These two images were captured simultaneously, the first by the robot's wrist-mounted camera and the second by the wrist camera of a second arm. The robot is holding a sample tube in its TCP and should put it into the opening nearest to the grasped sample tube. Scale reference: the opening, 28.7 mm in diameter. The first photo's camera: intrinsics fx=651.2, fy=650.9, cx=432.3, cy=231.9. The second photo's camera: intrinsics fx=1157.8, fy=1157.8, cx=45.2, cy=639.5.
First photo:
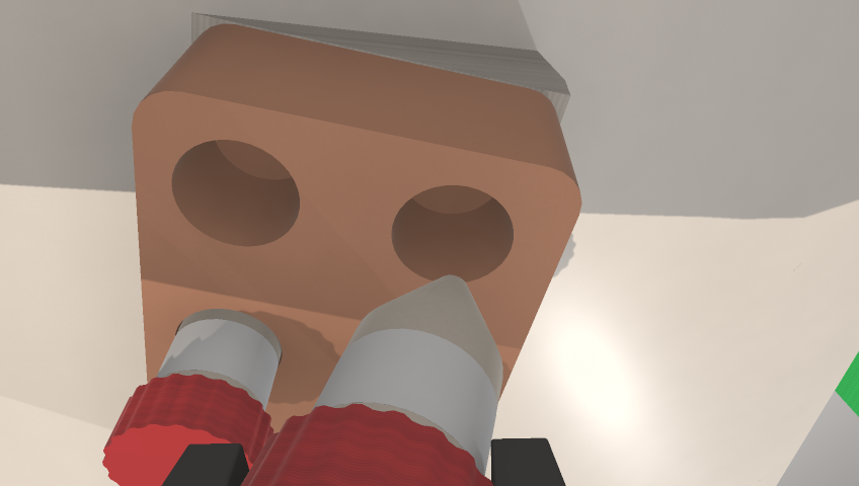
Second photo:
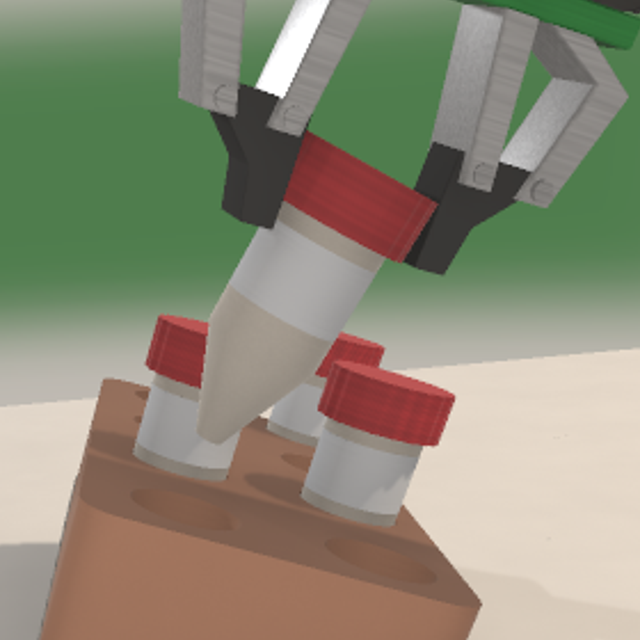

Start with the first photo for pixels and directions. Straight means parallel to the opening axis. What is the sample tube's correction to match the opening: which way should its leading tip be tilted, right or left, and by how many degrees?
Left, 11 degrees
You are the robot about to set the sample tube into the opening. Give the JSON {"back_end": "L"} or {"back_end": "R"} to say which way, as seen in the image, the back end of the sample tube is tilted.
{"back_end": "L"}
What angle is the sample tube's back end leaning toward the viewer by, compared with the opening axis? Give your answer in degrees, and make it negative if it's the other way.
8
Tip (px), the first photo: [452, 289]
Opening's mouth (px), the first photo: [452, 237]
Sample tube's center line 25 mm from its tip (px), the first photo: [425, 364]
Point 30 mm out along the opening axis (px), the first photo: [453, 327]
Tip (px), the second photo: [208, 437]
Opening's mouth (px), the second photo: [185, 509]
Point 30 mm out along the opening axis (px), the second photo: [221, 390]
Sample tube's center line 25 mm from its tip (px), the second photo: [262, 344]
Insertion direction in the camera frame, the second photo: [-0.24, 0.90, 0.37]
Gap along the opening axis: 1.86 cm
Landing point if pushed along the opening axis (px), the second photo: [186, 509]
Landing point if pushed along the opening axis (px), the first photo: [451, 236]
